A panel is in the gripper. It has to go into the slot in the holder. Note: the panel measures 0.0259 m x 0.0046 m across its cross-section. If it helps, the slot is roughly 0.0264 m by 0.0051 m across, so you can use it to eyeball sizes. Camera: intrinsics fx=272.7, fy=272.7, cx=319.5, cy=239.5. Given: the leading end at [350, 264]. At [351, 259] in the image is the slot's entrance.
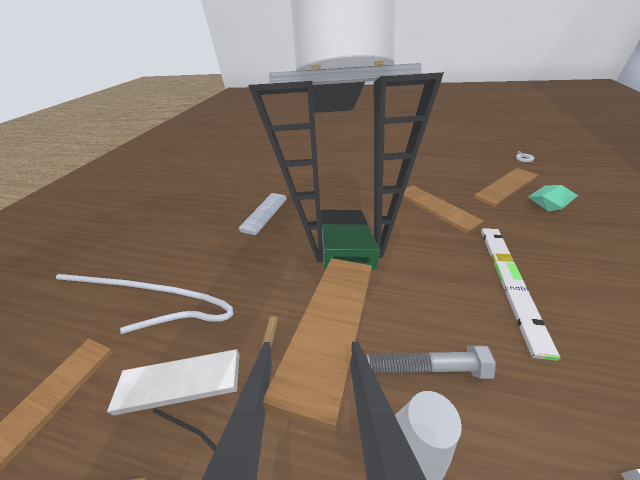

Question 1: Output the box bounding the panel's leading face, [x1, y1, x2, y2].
[330, 258, 371, 271]
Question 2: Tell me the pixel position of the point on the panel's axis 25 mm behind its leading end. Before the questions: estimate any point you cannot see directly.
[342, 288]
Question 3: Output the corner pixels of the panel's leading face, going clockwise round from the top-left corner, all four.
[331, 258], [371, 265], [370, 271], [330, 264]
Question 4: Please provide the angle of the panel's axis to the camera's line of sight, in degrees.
33.8
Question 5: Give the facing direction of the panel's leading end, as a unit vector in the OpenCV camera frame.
[0.28, -0.45, 0.85]
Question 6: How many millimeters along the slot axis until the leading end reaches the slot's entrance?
14.2 mm
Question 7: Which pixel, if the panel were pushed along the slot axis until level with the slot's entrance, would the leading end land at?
[348, 253]
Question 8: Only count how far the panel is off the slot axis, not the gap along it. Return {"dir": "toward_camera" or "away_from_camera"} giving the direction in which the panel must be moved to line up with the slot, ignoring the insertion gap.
{"dir": "away_from_camera"}
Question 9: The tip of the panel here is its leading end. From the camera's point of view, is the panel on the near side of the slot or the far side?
The near side.
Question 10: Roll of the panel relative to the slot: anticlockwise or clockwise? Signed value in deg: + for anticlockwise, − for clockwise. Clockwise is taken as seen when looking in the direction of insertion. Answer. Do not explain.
0.0
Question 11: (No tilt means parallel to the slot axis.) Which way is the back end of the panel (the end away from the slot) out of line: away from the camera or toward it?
Toward it
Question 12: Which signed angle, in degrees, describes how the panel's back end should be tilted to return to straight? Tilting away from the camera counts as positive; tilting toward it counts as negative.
+5.5°
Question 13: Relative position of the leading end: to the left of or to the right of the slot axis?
Left
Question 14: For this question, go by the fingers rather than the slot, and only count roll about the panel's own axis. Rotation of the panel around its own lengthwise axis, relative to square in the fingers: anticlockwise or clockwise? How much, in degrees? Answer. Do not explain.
0.0 degrees
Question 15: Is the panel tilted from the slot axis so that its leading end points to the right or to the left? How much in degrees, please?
17.6 degrees right
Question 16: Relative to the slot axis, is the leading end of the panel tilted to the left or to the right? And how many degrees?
17.6 degrees right
